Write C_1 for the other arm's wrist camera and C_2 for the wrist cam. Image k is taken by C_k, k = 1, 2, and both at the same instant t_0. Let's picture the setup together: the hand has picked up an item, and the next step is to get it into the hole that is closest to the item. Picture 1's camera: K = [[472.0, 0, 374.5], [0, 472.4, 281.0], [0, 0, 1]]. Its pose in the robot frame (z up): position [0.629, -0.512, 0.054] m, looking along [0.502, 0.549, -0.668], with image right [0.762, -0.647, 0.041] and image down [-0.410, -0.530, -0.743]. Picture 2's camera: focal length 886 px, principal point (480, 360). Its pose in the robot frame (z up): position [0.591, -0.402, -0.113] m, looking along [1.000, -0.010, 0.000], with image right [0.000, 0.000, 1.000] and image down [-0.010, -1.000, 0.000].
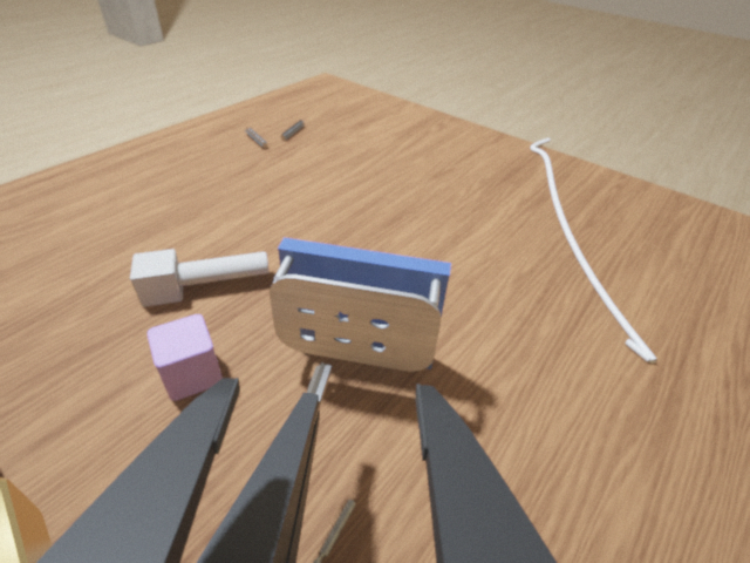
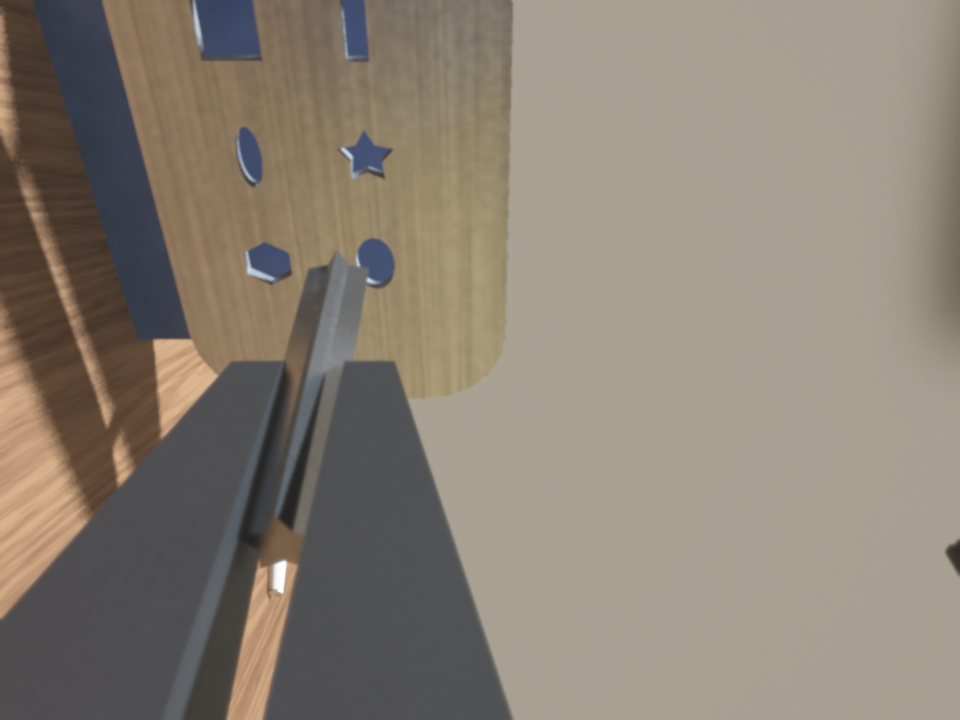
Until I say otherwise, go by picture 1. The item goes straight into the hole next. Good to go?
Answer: Yes. It's lined up and straight, so guide it straight in.
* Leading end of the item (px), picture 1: (324, 367)
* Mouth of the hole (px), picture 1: (342, 317)
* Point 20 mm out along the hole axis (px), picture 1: (332, 344)
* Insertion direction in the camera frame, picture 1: [0.19, -0.65, 0.74]
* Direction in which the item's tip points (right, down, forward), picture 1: [0.19, -0.65, 0.74]
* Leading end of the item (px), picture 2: (339, 276)
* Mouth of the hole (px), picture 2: (366, 157)
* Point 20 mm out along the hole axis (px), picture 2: (352, 220)
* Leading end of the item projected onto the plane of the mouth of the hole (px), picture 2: (366, 156)
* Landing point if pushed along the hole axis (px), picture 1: (341, 317)
